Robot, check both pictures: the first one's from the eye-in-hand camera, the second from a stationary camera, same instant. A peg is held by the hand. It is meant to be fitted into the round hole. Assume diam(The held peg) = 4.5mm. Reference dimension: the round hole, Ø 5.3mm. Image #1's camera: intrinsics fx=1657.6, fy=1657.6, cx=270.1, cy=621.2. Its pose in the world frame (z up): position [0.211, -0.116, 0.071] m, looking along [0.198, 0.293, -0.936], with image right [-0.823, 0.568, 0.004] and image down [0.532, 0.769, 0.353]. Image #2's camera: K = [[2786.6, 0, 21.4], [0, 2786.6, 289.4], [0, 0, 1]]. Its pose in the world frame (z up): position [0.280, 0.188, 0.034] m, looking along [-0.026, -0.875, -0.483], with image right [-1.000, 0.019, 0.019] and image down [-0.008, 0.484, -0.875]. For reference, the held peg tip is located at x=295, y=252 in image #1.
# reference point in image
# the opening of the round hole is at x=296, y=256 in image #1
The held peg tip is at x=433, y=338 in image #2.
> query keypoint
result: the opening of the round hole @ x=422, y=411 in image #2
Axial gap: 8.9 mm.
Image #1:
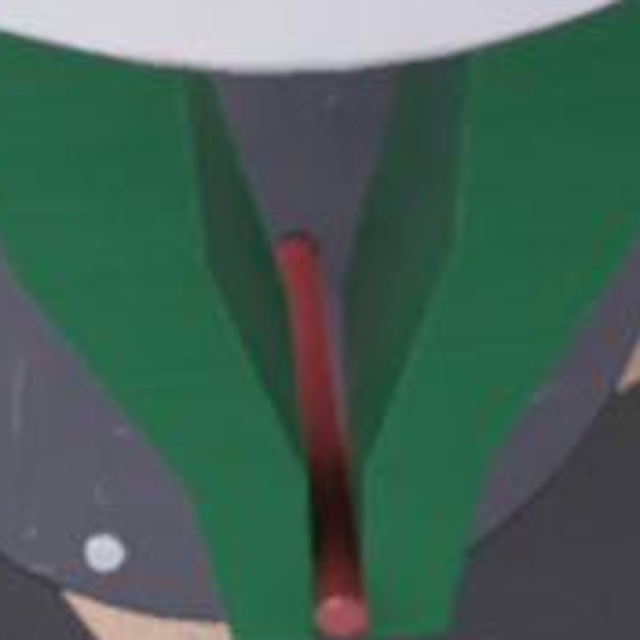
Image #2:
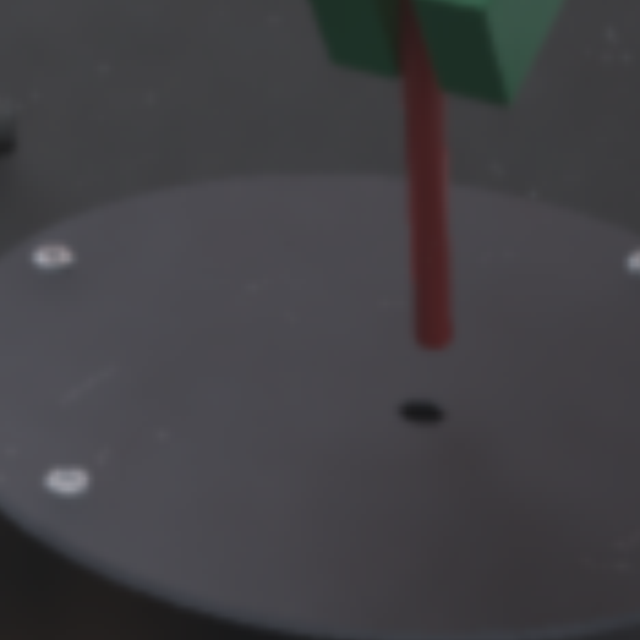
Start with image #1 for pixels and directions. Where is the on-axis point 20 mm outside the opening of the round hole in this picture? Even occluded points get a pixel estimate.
x=300, y=282
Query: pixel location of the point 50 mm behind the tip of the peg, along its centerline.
x=328, y=508
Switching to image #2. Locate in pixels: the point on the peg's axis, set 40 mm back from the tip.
x=423, y=87
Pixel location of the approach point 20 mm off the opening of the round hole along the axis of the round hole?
x=438, y=260
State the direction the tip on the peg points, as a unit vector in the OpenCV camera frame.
[0.13, 0.67, 0.73]
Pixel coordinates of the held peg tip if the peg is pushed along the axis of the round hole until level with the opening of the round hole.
x=426, y=404
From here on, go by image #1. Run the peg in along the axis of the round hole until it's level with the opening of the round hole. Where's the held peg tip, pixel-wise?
x=294, y=241
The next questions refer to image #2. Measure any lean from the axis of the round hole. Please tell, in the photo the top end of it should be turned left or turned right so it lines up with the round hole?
right
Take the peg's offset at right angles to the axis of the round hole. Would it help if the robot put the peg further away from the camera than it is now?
No
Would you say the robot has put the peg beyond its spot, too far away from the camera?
Yes
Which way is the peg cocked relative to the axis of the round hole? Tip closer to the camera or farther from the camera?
farther
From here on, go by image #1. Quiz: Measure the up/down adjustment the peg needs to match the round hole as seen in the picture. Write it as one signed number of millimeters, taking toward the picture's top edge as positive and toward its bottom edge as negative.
-1.8 mm
